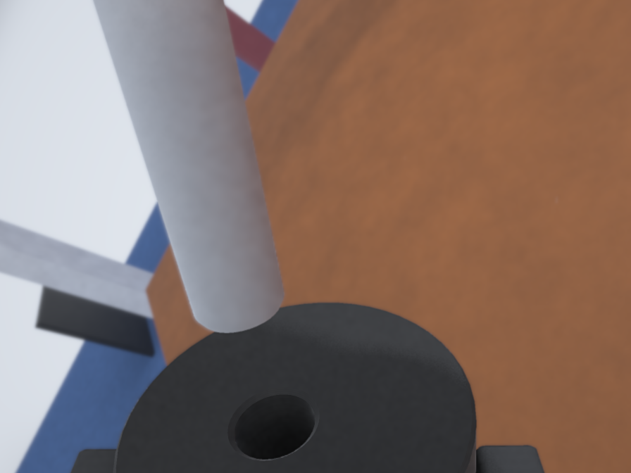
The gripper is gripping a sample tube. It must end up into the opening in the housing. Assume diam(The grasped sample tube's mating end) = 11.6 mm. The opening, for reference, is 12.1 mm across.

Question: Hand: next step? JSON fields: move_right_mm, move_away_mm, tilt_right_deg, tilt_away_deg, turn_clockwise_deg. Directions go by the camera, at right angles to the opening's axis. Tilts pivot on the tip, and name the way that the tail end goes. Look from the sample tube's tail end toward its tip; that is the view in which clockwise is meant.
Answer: {"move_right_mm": 0.4, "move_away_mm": -0.1, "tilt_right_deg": 0, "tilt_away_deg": 0, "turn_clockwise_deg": 0}
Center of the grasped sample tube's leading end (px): (241, 307)
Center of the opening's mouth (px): (273, 420)
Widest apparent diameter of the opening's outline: 84 px
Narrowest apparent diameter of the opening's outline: 61 px
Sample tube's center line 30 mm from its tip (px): (175, 56)
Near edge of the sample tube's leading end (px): (246, 329)
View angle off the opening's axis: 45°
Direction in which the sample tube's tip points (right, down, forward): [0.13, 0.88, 0.45]
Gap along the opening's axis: 0.0203 m
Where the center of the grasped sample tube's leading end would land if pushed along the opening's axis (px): (270, 421)
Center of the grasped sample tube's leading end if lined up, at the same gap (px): (244, 306)
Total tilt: 0°
